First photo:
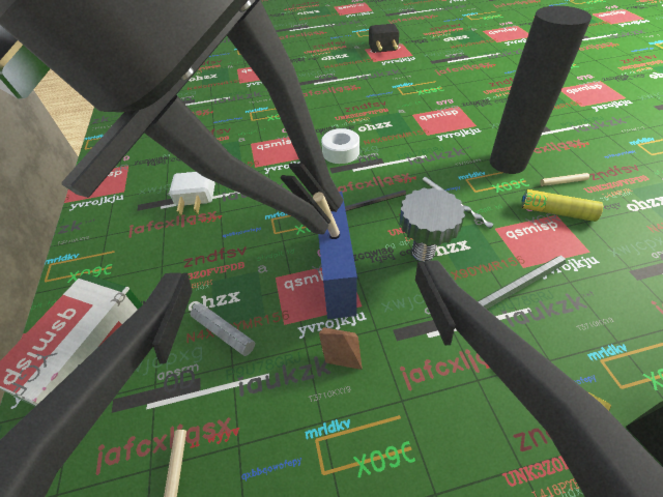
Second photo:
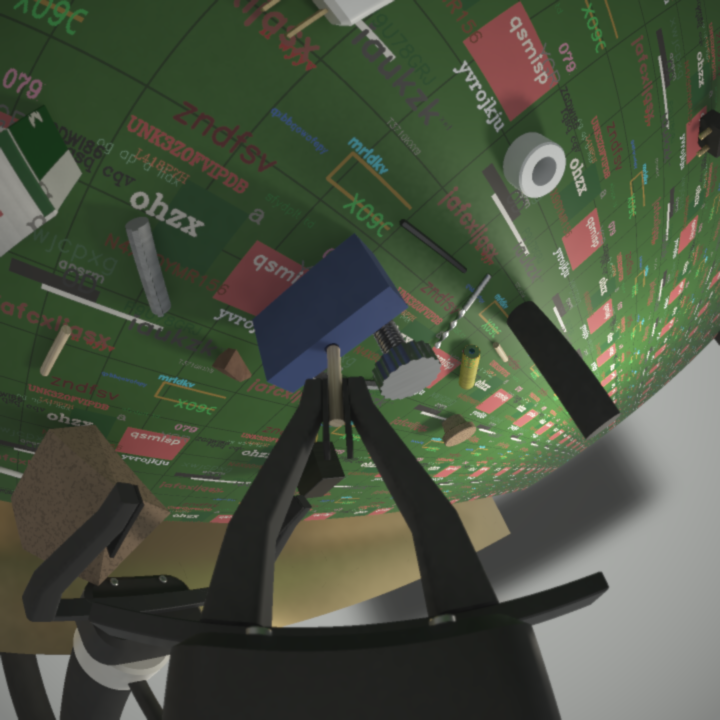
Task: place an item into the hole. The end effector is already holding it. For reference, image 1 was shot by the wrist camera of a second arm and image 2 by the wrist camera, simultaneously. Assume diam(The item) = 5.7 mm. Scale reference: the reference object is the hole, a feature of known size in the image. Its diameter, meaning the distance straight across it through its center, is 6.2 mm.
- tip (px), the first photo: (334, 233)
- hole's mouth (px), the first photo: (334, 234)
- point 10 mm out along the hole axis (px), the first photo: (333, 223)
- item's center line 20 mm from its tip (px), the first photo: (326, 215)
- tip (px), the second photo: (333, 349)
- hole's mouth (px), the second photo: (331, 348)
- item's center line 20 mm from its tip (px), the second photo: (335, 386)
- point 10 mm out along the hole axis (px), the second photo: (338, 365)
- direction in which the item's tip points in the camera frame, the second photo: [-0.08, -0.76, 0.65]
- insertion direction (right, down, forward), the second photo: [-0.35, -0.75, 0.56]
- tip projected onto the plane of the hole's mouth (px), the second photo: (332, 348)
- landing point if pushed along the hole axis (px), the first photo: (334, 234)
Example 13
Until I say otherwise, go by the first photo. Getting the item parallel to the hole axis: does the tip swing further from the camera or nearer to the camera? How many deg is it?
11.8° nearer
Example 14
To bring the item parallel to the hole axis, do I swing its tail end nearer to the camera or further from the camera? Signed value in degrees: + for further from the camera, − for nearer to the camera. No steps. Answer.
11.8
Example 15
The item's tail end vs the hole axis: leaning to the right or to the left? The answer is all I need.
left
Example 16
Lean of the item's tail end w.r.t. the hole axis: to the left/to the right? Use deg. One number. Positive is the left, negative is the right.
11.0
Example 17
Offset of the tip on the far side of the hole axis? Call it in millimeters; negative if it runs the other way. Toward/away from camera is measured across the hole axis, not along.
0.6
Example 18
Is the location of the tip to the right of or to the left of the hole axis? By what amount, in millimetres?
0.4 mm right
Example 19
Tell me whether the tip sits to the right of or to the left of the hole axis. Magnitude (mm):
0.4 mm right
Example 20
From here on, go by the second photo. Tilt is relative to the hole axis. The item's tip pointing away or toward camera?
away
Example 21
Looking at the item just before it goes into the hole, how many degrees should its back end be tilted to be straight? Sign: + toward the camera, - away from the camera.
-6.6°
